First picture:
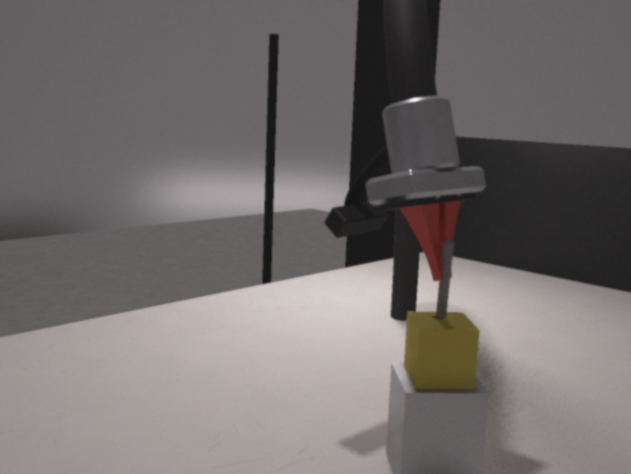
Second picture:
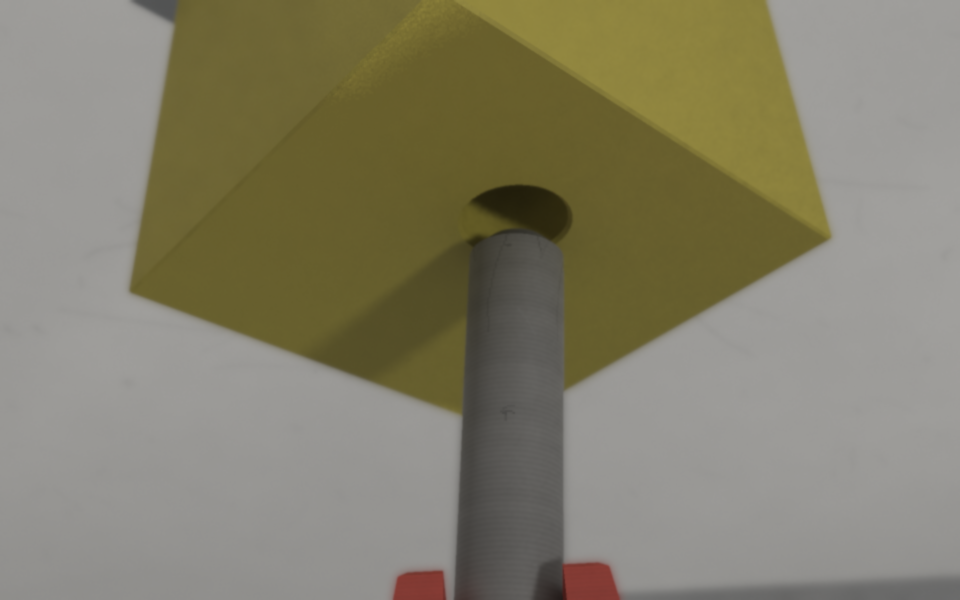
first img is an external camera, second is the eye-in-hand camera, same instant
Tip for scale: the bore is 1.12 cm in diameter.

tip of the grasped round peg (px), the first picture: [440, 317]
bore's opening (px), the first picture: [437, 317]
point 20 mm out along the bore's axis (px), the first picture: [439, 296]
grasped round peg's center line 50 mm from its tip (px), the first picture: [446, 267]
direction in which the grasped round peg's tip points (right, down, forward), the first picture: [-0.05, 0.96, 0.28]
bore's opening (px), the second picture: [515, 222]
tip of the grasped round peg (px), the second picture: [516, 244]
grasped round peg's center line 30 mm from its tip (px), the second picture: [510, 517]
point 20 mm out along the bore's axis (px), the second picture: [527, 389]
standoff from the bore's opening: 0.5 mm
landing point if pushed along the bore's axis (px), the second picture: [516, 241]
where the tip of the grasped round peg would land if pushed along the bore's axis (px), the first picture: [440, 318]
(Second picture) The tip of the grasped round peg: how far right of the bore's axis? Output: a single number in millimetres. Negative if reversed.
0.0
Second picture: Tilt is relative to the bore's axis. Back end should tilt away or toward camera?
toward
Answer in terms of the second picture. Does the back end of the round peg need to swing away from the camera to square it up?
No
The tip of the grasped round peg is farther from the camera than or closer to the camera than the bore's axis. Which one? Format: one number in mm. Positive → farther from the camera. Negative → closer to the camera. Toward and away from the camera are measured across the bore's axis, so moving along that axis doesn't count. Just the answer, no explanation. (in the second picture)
3.3
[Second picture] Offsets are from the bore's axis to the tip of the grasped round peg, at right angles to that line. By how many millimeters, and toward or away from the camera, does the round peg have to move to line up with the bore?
3.3 mm toward the camera.
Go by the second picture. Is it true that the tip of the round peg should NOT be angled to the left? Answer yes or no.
no
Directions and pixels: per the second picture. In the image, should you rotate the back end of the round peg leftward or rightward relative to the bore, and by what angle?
Rightward, 5°
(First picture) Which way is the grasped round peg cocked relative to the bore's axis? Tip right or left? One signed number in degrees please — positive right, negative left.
-1
